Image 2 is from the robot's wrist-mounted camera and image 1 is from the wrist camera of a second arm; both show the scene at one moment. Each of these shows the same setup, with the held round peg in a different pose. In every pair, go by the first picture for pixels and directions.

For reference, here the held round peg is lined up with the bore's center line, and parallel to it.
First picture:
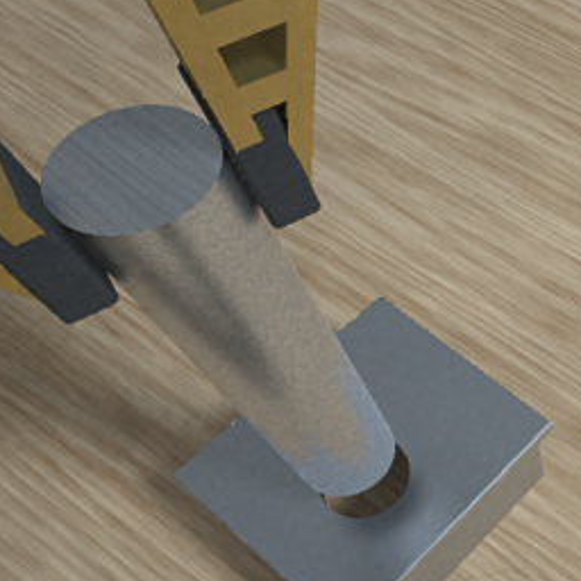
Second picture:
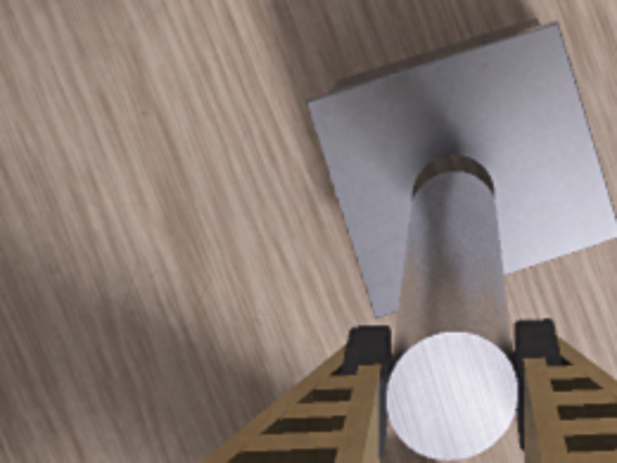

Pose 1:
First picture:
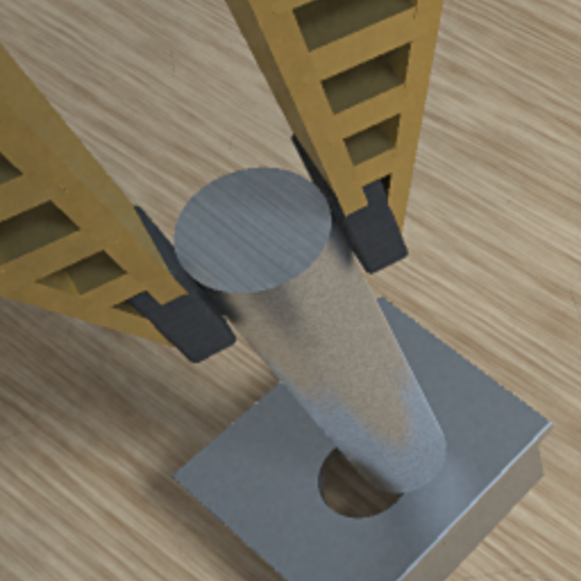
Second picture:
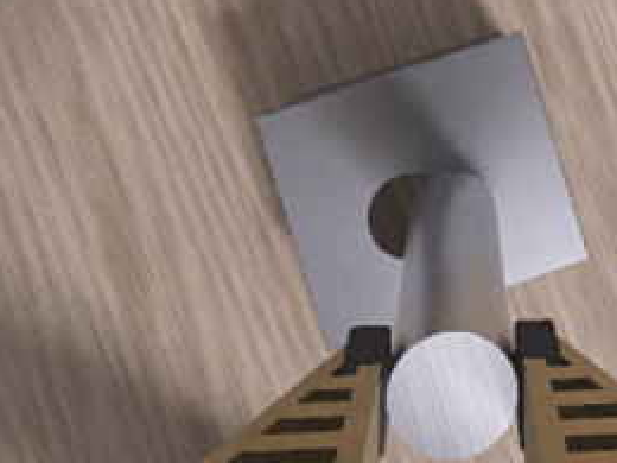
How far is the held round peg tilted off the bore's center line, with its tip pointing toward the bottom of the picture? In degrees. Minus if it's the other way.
-3

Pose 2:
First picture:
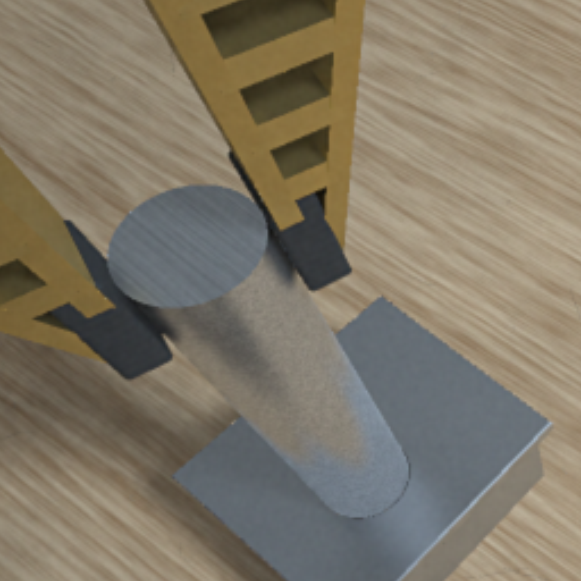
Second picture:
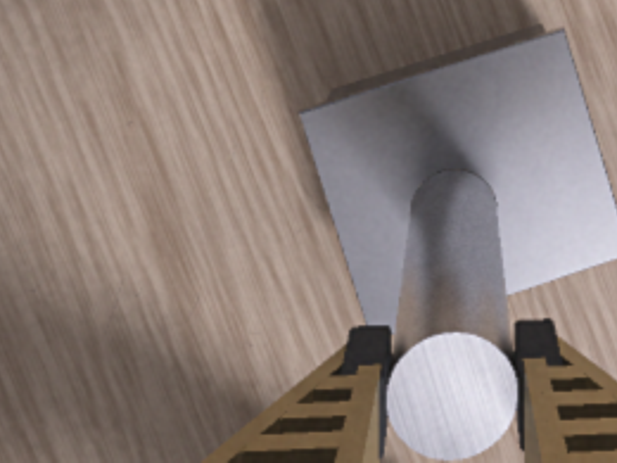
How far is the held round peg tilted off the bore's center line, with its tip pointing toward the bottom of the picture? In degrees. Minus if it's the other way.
0
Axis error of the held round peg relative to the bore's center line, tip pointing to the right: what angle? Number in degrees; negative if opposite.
0

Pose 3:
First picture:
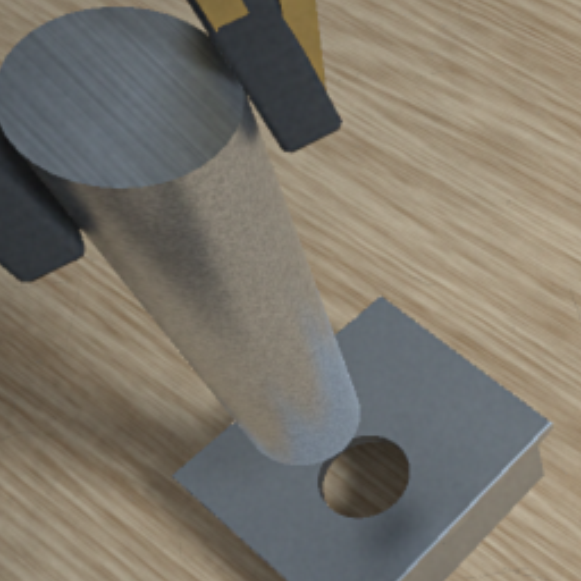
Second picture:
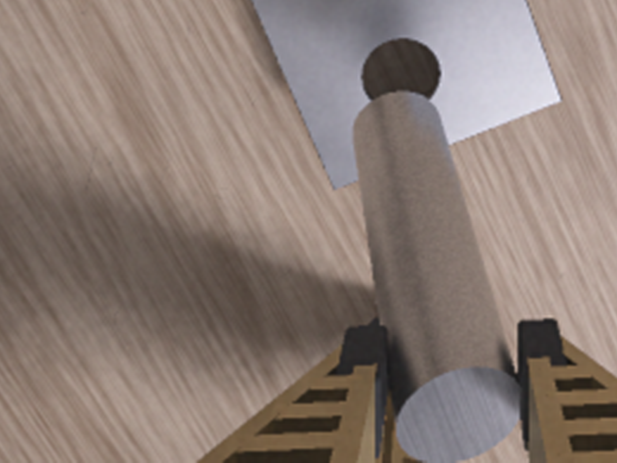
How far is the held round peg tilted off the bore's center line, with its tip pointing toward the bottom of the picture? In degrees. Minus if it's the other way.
-6
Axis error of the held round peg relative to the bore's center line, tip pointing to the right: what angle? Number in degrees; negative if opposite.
-10
